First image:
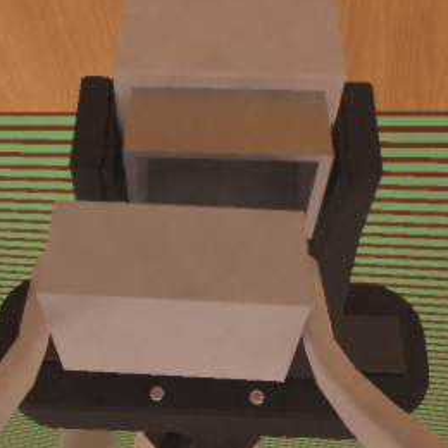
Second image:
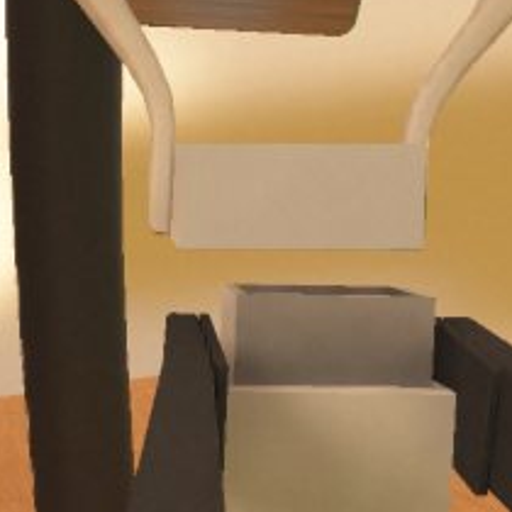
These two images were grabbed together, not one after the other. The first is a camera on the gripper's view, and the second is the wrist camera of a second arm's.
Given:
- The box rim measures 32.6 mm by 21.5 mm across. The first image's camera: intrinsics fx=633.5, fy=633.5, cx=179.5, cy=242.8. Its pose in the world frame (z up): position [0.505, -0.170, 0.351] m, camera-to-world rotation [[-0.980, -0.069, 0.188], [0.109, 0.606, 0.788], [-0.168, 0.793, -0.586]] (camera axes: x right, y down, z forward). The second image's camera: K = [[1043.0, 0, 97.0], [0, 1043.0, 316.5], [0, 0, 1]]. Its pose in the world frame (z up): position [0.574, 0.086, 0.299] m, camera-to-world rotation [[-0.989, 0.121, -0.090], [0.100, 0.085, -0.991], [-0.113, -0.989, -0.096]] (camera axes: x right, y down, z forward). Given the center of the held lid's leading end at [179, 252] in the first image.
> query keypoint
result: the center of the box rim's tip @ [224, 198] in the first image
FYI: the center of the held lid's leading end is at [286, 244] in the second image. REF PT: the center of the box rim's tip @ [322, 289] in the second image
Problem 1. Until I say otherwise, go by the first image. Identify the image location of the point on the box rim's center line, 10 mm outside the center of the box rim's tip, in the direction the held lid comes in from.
[224, 246]
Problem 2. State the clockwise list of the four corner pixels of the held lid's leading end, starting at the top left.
[55, 198], [304, 210], [280, 297], [77, 287]
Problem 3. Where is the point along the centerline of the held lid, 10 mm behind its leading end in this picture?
[175, 305]
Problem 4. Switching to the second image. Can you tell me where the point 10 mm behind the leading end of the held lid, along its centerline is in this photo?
[288, 184]
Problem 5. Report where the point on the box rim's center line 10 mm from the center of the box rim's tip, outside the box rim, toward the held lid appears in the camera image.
[324, 232]
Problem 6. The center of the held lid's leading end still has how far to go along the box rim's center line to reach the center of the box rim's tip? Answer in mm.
8.0 mm
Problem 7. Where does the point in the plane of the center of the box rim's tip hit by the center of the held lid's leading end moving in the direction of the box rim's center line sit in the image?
[285, 291]
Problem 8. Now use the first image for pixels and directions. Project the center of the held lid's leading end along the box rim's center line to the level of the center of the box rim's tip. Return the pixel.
[181, 215]
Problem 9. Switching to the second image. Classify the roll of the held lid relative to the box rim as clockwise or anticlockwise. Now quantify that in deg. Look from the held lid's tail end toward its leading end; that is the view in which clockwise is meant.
0.8° clockwise
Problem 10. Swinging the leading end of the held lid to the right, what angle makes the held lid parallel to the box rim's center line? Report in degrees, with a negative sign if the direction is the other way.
-0.5
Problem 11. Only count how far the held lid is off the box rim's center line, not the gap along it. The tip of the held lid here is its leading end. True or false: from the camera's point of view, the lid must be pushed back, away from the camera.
True
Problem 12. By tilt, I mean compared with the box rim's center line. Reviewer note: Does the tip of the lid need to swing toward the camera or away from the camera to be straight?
The tip needs to swing 1.5° toward the camera.
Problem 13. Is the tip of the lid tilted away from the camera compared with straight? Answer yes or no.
yes
